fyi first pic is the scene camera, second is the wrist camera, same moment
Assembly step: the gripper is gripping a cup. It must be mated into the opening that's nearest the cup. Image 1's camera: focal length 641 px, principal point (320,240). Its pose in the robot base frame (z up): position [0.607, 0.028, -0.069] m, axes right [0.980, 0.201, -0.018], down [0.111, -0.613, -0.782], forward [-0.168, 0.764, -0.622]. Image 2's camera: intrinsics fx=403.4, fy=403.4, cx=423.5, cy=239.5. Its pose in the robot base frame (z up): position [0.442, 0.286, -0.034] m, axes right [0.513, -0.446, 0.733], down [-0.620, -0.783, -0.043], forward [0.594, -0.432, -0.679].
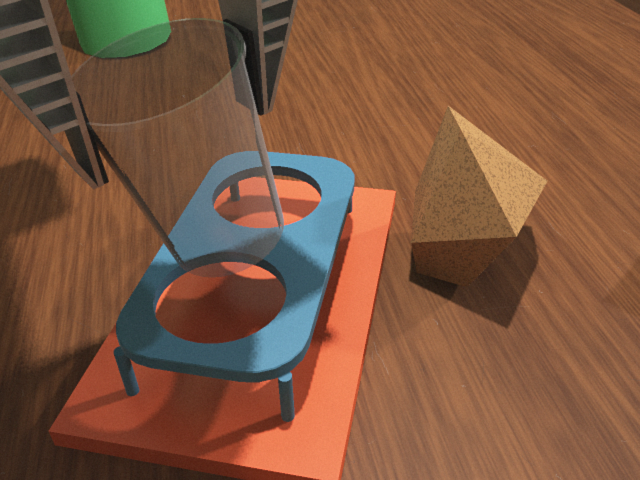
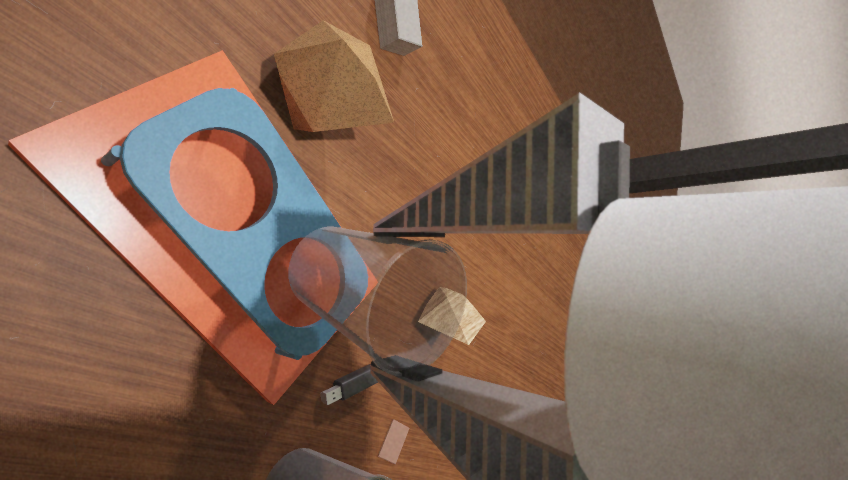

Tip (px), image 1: (228,232)
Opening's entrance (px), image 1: (220,294)
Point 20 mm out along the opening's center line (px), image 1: (214,254)
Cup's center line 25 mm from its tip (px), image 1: (205,183)
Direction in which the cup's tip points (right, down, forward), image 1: [0.21, 0.68, 0.70]
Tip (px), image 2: (327,267)
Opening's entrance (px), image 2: (308,282)
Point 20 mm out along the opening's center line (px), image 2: (328,283)
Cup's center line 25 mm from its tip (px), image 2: (355,279)
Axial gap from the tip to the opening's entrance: 23.8 mm
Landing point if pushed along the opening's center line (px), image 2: (303,267)
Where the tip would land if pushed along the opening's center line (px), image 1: (234,280)
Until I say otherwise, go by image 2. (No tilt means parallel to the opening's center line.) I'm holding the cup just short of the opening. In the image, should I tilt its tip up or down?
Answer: Down
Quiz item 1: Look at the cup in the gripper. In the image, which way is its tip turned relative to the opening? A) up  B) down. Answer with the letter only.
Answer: A
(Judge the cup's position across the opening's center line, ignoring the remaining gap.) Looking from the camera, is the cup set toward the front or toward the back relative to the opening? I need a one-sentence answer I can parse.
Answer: It is set toward the front.
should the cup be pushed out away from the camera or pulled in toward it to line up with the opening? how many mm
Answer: pushed out away from the camera, 3.7 mm
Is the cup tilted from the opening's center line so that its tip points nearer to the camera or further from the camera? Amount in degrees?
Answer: 0°
